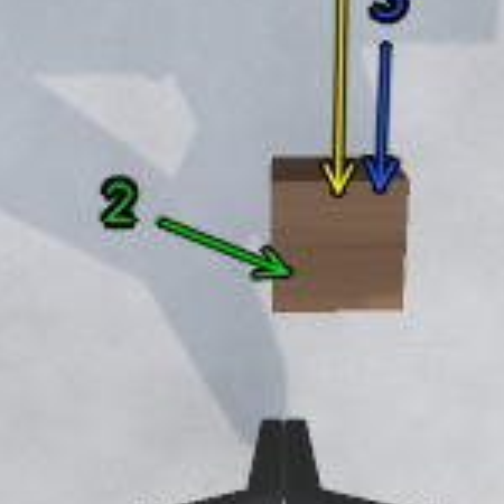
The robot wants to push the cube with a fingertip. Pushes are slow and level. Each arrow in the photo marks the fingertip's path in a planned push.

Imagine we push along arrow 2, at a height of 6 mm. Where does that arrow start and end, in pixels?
From (161, 222) to (285, 272)

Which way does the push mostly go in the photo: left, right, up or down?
right

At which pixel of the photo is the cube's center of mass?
(334, 230)

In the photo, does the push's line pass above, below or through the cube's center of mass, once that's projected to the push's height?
Below it

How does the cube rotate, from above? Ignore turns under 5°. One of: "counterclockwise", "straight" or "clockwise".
counterclockwise
